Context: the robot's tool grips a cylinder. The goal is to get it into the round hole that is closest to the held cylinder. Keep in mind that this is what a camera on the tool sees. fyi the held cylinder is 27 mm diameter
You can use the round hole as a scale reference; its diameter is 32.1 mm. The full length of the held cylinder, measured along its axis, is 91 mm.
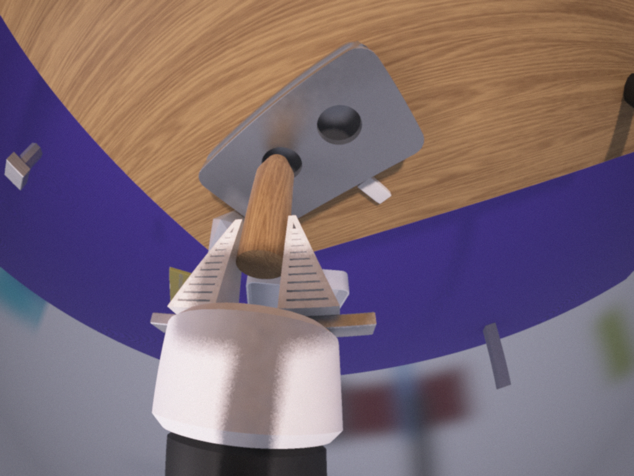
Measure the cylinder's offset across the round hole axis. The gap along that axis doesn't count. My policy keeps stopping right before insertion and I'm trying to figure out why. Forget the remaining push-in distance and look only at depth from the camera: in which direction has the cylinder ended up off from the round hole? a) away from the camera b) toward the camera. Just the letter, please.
b

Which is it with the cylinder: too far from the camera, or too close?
Too close to the camera, 5 mm.
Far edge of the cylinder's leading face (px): [275, 171]
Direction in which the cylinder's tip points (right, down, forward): [-0.02, -0.77, 0.64]
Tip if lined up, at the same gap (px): [280, 169]
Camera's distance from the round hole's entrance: 20.8 cm
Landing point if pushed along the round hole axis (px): [278, 158]
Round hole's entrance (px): [281, 164]
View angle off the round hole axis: 35°

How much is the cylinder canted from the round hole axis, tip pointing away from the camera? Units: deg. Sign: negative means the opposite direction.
0
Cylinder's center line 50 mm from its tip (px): [269, 209]
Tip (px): [277, 163]
